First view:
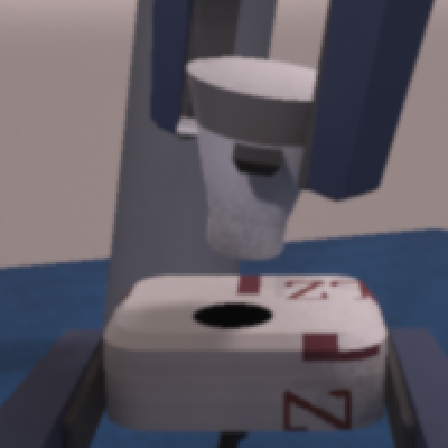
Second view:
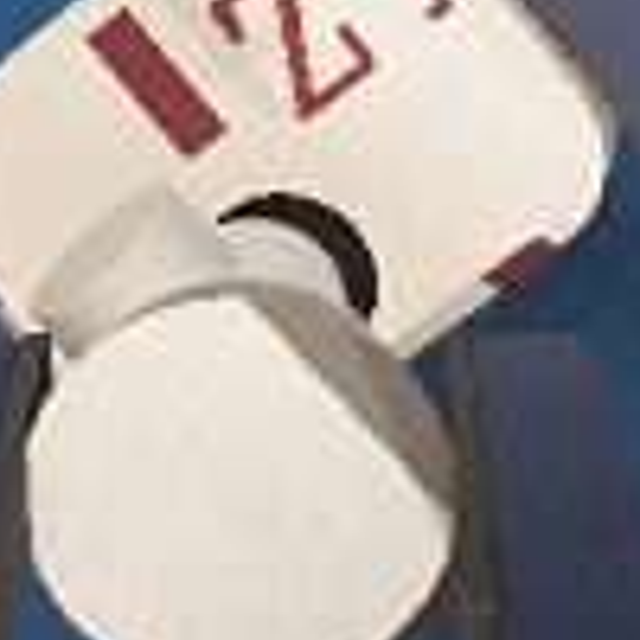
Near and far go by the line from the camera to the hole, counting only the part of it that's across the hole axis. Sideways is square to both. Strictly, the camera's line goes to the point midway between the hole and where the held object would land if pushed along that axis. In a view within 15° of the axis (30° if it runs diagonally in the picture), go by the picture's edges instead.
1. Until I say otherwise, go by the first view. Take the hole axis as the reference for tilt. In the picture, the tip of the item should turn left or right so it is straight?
right

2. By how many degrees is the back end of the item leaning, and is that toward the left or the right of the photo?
8°, toward the right.

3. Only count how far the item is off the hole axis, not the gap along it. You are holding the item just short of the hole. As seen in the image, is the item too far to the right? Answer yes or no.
Yes

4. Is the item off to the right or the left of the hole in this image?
The right

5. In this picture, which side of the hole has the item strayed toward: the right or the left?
It has strayed toward the right.

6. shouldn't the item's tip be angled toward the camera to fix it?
yes

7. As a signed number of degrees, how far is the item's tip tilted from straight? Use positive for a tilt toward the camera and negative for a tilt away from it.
-9°

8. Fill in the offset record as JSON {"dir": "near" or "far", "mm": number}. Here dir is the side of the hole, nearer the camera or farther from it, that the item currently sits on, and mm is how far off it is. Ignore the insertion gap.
{"dir": "far", "mm": 2.0}

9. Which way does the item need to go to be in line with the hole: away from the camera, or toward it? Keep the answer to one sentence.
It needs to go toward the camera.

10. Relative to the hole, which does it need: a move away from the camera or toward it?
toward
